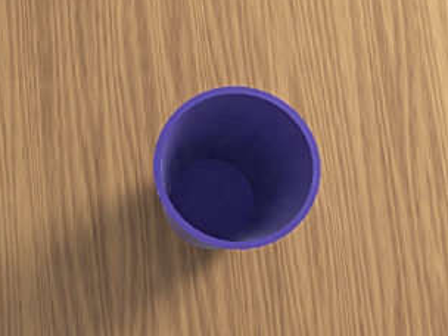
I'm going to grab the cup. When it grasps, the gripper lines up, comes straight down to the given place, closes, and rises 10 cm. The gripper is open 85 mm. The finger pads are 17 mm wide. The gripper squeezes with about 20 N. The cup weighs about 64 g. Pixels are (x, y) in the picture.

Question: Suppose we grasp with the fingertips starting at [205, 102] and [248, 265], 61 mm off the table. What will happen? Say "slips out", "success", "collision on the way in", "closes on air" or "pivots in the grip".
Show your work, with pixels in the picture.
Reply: Way in: clear.
The fingers overlap it by 28 mm from their tips.
Width at the pads: 77 mm
Once gripped, the pads press on it head-on.
Weight: about 64 g
Center of mass: [221, 186], 1 mm horizontally from the middle of where it's gripped
The pads can hold that.
Answer: success
